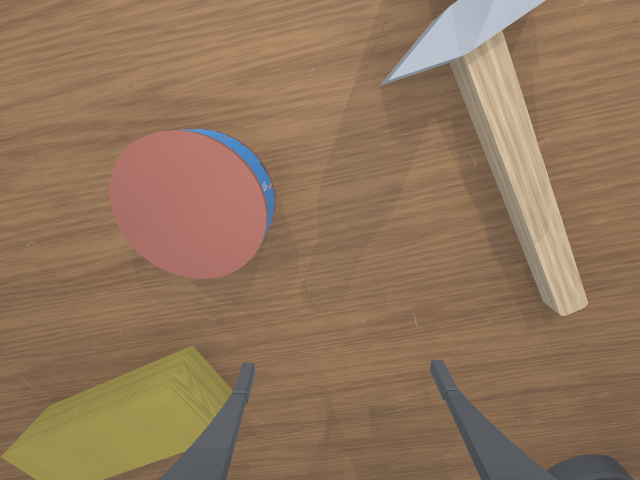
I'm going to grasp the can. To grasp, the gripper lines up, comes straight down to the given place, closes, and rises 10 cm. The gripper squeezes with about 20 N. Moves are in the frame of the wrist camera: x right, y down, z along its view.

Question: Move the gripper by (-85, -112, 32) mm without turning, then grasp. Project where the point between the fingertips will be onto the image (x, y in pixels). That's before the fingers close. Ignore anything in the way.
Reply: (194, 152)

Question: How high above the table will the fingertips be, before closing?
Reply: 11 mm

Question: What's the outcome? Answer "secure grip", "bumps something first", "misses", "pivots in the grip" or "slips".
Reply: slips

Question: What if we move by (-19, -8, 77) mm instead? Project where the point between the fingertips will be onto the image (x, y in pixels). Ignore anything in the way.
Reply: (309, 308)

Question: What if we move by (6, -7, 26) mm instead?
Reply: (349, 333)

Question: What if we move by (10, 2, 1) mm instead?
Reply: (362, 370)

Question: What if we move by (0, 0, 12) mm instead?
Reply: (340, 354)
